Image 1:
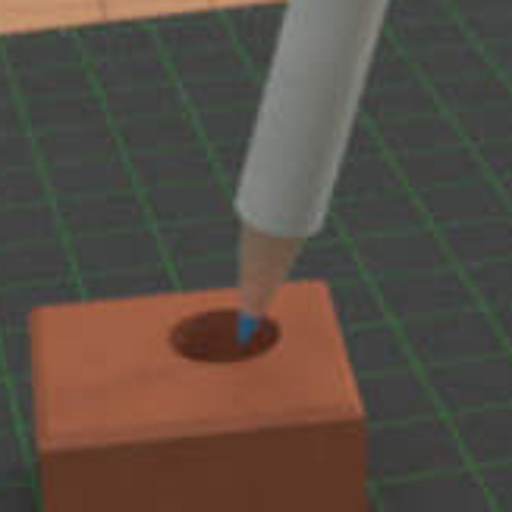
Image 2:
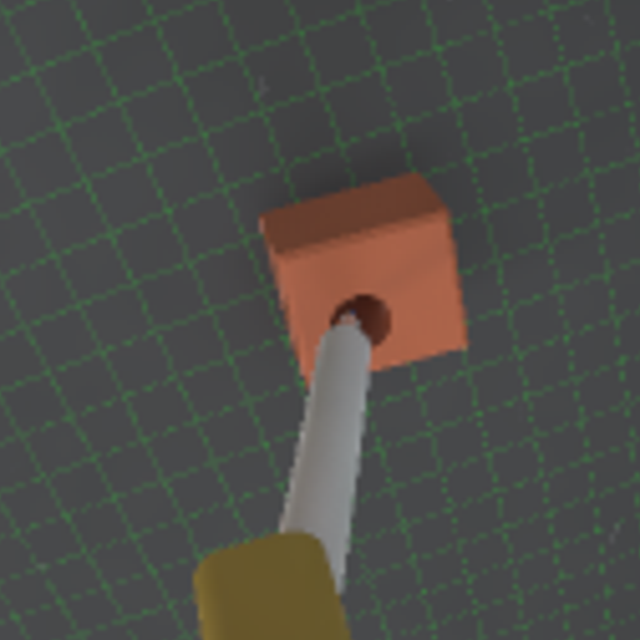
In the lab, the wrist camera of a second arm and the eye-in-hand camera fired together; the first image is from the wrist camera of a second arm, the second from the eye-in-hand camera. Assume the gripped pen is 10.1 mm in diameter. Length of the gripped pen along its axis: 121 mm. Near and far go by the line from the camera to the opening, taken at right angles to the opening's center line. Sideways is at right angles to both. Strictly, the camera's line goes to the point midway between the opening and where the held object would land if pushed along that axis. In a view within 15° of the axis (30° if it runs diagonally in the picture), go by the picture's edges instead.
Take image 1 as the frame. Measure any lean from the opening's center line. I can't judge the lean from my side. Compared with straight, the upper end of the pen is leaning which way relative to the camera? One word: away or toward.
toward
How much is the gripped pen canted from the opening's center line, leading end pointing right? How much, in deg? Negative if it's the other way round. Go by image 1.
-16
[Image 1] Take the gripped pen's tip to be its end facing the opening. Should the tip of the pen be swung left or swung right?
It should be swung right.
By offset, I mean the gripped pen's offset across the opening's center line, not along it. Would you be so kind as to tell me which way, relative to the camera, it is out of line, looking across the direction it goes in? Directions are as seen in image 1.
Toward the camera
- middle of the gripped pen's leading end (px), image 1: (243, 340)
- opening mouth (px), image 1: (224, 335)
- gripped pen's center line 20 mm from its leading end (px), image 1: (281, 203)
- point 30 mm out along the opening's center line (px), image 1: (207, 106)
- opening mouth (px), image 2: (361, 323)
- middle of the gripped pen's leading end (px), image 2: (350, 311)
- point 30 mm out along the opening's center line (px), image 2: (398, 401)
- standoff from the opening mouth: 1.5 mm
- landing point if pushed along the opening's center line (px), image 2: (348, 307)
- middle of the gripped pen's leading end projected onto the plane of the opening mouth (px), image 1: (243, 352)
